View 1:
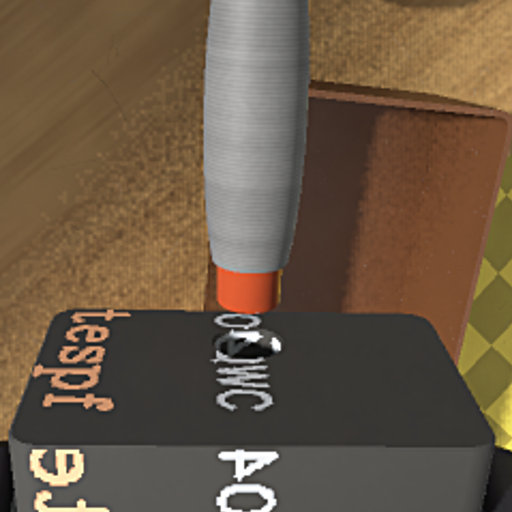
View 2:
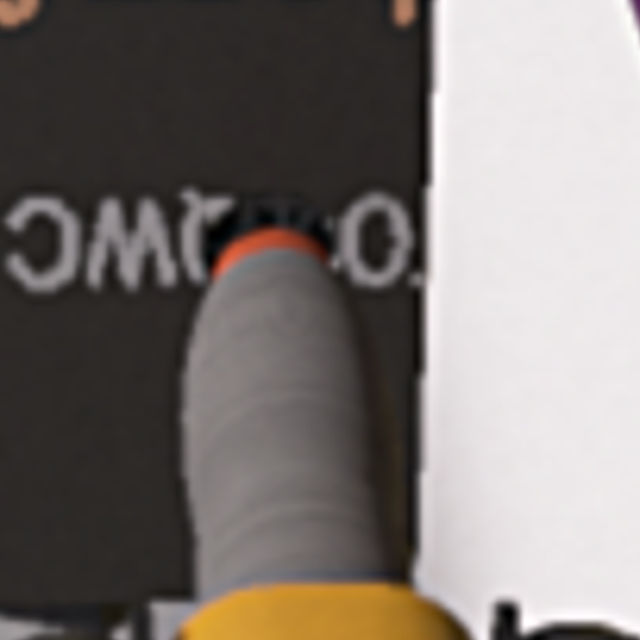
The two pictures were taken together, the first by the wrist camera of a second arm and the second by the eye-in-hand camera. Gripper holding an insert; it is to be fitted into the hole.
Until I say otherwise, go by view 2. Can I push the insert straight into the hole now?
Yes. It's lined up and straight, so guide it straight in.
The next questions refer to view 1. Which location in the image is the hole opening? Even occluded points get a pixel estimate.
[248, 342]
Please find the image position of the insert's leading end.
[248, 301]
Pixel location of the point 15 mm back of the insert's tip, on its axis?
[253, 167]
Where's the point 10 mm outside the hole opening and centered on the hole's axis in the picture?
[251, 259]
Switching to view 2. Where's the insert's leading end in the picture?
[275, 286]
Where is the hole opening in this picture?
[271, 257]
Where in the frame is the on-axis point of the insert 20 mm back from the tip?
[290, 434]
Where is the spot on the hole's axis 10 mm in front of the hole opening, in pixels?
[278, 321]
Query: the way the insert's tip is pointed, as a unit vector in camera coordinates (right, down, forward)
[-0.07, -0.42, 0.91]
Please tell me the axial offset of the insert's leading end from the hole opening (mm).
5.1 mm
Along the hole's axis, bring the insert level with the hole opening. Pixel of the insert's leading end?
[271, 255]
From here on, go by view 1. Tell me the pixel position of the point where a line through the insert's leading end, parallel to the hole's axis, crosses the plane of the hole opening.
[246, 342]
